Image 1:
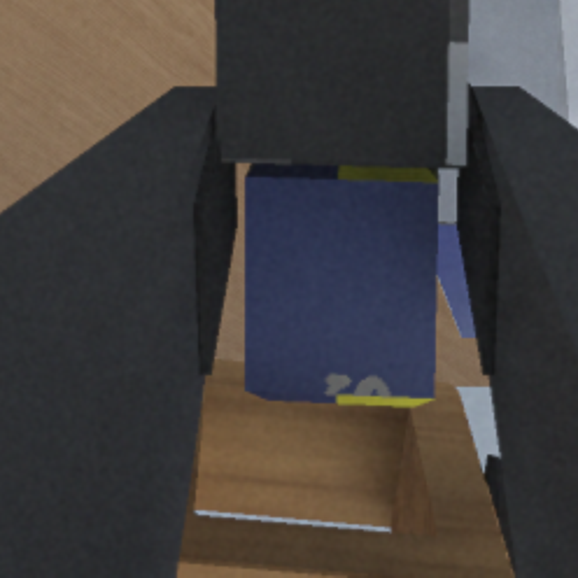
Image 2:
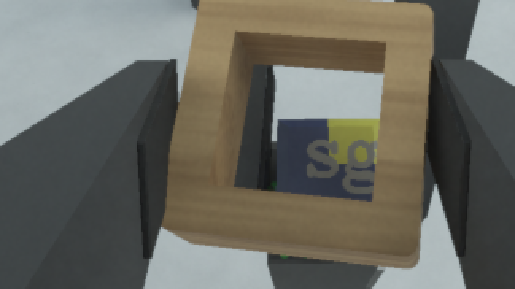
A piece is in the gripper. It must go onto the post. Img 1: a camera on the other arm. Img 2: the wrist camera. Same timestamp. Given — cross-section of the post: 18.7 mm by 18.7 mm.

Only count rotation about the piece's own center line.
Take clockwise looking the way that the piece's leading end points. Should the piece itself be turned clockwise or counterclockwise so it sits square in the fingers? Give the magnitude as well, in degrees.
counterclockwise, 8°
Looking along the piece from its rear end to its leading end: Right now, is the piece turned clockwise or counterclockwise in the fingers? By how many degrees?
clockwise, 8°
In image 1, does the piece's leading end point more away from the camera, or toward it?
toward
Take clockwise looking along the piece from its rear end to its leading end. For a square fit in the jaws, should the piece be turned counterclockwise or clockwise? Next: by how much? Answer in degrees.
counterclockwise, 8°
